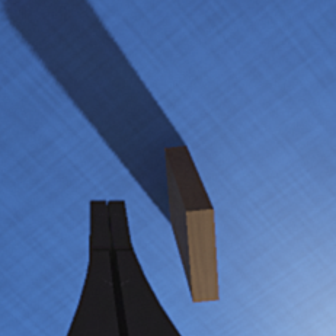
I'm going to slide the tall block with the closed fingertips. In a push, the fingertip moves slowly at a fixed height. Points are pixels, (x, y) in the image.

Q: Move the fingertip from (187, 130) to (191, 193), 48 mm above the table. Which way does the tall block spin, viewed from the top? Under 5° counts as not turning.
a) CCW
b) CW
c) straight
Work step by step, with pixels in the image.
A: In the image, it goes mostly down.
The center of mass is at (189, 217). Projected to the push's height, it's at (193, 228).
The push's line passes through the center of mass.
Pushing down, through the center of mass, slides it with almost no turn.
Answer: c
